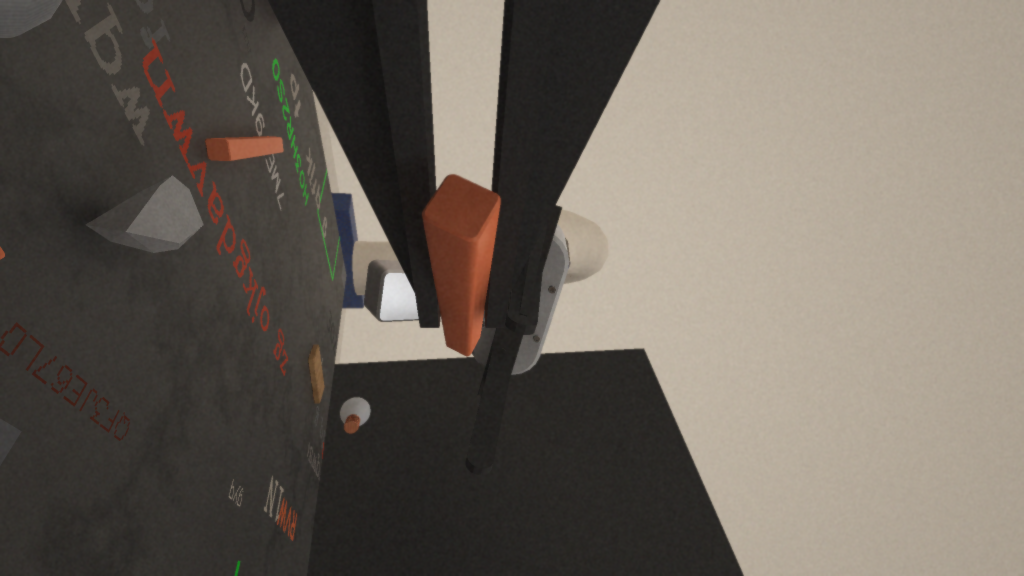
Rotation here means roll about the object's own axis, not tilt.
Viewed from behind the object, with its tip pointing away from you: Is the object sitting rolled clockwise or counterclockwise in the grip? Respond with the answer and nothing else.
clockwise
